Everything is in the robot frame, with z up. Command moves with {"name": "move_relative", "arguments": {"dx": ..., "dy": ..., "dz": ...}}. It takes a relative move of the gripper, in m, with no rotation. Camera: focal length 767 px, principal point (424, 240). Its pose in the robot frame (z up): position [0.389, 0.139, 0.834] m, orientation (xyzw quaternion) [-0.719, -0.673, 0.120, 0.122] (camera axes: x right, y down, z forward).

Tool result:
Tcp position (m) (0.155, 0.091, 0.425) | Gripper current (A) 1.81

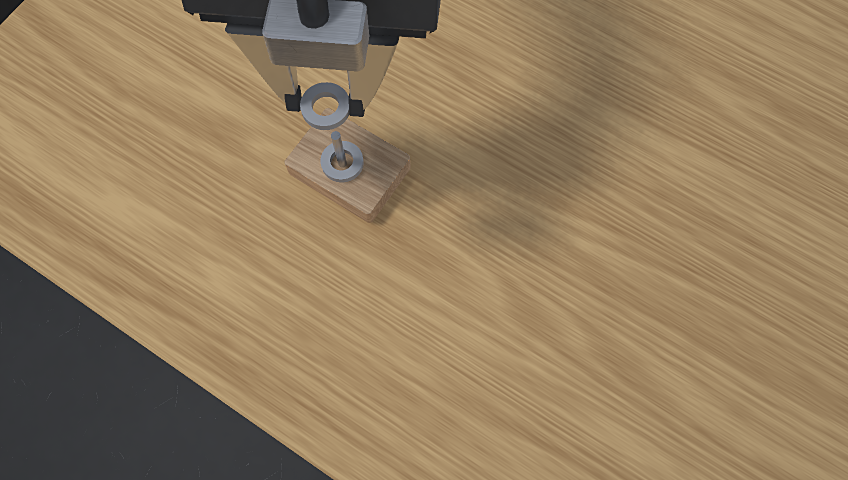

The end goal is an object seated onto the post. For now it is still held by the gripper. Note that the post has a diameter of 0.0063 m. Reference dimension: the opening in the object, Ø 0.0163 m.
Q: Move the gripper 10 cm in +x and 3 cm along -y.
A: {"name": "move_relative", "arguments": {"dx": 0.100, "dy": -0.030, "dz": 0.000}}

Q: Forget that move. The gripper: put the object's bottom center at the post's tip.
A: {"name": "move_relative", "arguments": {"dx": -0.002, "dy": 0.001, "dz": -0.039}}
